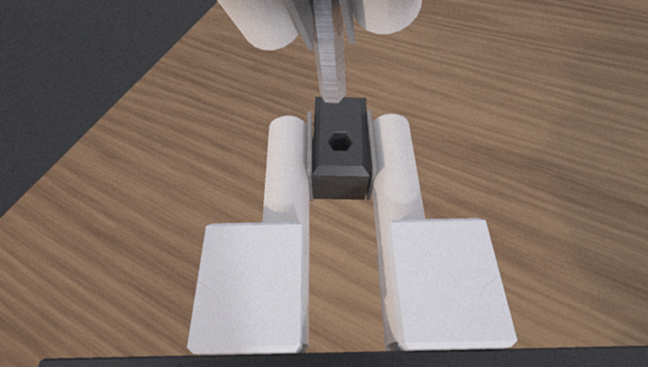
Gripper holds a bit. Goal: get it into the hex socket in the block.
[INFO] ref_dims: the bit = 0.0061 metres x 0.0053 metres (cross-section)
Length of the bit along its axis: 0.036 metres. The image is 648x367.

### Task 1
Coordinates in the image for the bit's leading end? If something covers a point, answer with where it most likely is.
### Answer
(333, 95)
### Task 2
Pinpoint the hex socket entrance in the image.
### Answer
(340, 140)
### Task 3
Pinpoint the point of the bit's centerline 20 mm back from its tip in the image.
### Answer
(326, 19)
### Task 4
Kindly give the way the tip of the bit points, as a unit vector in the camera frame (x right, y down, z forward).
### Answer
[0.08, 0.49, 0.87]
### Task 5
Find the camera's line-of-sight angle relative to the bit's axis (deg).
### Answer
43°
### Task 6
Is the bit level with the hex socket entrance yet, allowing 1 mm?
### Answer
no
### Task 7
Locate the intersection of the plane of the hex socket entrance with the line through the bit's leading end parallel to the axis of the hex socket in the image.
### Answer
(332, 134)
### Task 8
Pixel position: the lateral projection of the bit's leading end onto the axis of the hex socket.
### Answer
(342, 101)
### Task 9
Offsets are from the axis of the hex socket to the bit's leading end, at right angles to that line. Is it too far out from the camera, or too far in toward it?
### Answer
Too far out from the camera, 2.0 mm.
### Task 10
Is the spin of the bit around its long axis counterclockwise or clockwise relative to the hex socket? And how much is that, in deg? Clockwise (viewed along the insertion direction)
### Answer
clockwise, 6°
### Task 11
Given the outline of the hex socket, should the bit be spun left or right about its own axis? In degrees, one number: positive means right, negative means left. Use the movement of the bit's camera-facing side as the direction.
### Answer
6
